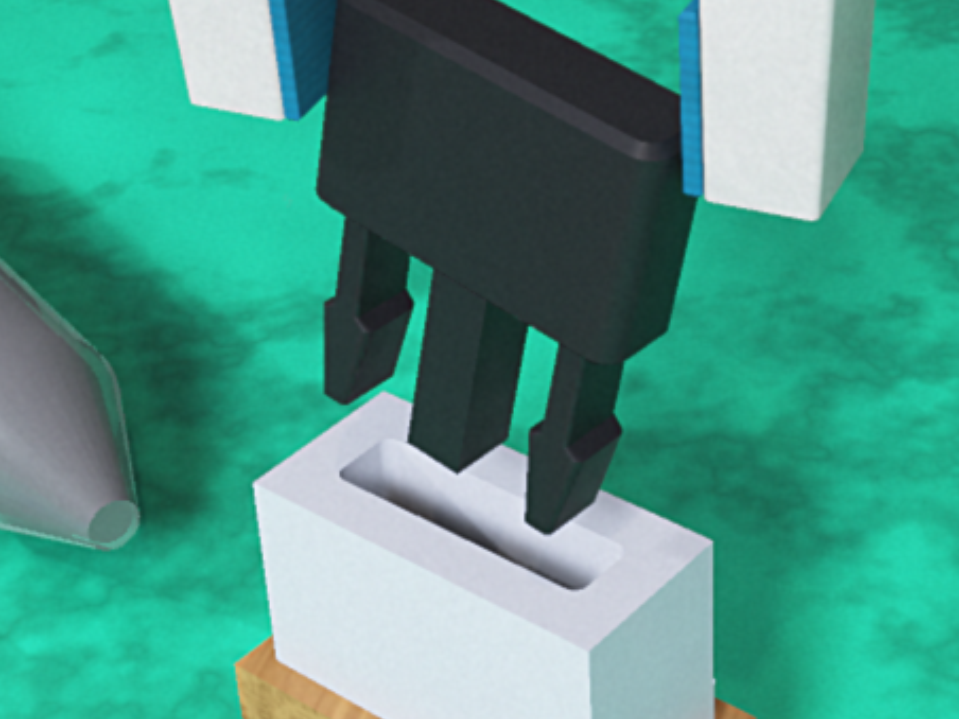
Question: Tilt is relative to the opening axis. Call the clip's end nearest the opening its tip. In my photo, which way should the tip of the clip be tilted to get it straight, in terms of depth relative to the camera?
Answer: Toward the camera
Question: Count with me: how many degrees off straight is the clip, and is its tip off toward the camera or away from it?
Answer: 3.8 degrees, away from the camera.
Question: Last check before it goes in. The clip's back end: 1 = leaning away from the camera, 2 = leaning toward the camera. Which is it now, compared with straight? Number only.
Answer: 2
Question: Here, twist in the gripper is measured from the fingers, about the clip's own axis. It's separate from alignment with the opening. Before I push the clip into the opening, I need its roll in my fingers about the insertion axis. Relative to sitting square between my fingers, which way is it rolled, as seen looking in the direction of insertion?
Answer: Clockwise
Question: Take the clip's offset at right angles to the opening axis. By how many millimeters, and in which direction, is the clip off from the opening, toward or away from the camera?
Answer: 6.0 mm toward the camera
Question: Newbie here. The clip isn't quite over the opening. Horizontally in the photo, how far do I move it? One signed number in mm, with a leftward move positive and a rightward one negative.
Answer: -1.6 mm
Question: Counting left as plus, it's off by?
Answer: 1.6 mm
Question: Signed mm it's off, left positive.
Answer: 1.6 mm
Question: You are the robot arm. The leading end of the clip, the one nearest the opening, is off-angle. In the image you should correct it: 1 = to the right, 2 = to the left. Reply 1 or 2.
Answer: 1
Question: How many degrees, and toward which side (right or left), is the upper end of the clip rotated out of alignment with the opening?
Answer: 10.6° to the right
